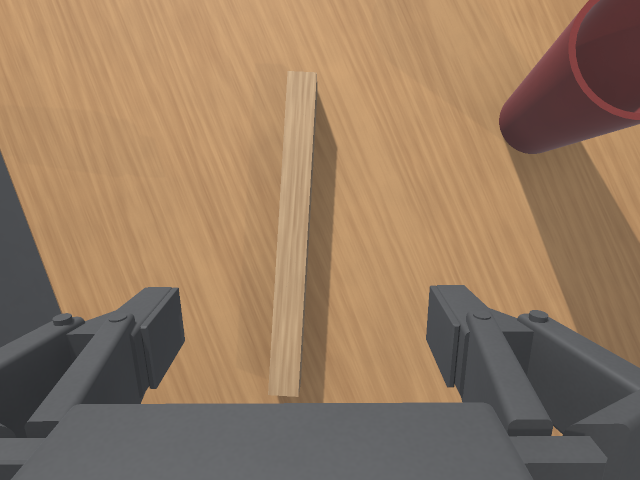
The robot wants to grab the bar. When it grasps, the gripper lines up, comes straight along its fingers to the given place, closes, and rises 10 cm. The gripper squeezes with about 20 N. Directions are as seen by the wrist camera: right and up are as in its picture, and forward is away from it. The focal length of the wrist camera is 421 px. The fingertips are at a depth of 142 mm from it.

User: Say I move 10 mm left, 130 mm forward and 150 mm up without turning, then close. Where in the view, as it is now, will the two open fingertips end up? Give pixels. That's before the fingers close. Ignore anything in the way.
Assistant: [232, 47] and [360, 45]

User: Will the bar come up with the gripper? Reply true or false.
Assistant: false
